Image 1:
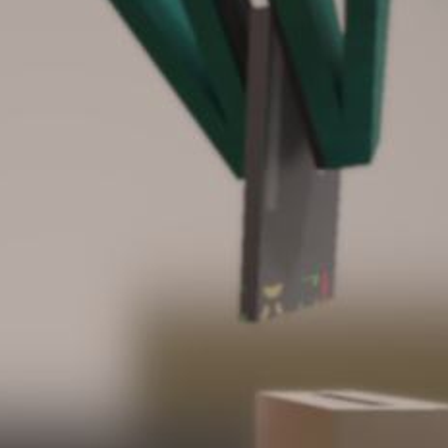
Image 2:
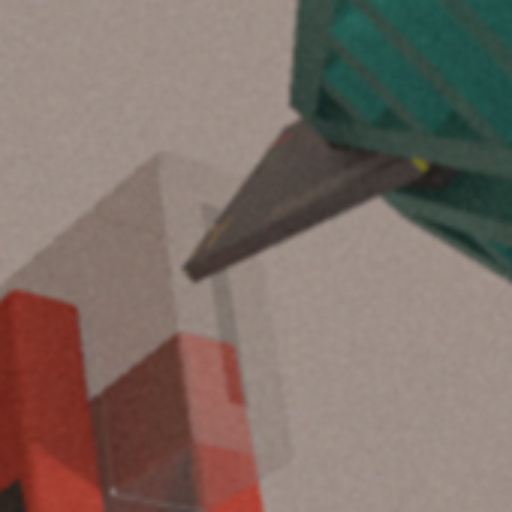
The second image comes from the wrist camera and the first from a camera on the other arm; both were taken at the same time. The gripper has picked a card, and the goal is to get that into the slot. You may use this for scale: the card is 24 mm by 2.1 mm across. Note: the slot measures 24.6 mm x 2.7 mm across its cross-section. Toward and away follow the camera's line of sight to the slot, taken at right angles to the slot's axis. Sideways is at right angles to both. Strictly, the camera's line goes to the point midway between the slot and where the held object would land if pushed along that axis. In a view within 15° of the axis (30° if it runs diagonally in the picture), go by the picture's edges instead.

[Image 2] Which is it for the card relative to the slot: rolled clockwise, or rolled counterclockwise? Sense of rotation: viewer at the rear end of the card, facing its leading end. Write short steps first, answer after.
Across its leading end, its midline runs from (233, 195) to (246, 210)
Matched to the slot, that would run from (231, 200) to (247, 205)
So it's rolled about 35° clockwise
So: Clockwise

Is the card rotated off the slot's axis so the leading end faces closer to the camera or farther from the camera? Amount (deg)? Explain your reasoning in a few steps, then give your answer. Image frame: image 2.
Leading end at (239, 202)
10 mm back along its center line: (304, 169)
If it were straight, that would be at (302, 153)
The difference has a component of 7.0 px closer to the camera
At about 5.97 px/mm, that's 7.0 / 5.97 = 1.2 mm
Its rear end leans asin(1.2 / 10) = 7° that way, so its leading end points farther from the camera
So: 7 degrees farther

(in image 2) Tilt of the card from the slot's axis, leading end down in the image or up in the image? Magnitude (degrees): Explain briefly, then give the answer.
Leading end at (239, 202)
10 mm back along its center line: (304, 169)
If it were straight, that would be at (302, 153)
The difference has a component of 13.8 px down in the image
At about 10.17 px/mm, that's 13.8 / 10.17 = 1.4 mm
Its rear end leans asin(1.4 / 10) = 8° that way, so its leading end points up in the image
So: 8 degrees up
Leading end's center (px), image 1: (290, 309)
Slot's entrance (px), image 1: (346, 398)
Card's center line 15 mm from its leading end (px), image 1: (296, 179)
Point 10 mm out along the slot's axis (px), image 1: (346, 310)
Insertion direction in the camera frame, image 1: [0.01, 1.00, 0.04]
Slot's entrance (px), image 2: (223, 301)
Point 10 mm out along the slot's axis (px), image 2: (283, 258)
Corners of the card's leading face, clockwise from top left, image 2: (282, 127), (295, 142), (193, 284), (179, 269)
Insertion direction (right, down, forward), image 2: [-0.66, 0.50, 0.56]
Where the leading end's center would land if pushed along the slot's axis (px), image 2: (179, 249)
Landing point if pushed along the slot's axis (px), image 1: (289, 396)

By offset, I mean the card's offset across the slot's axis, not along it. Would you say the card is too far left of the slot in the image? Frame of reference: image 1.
Yes

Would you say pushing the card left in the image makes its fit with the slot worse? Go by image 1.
Yes
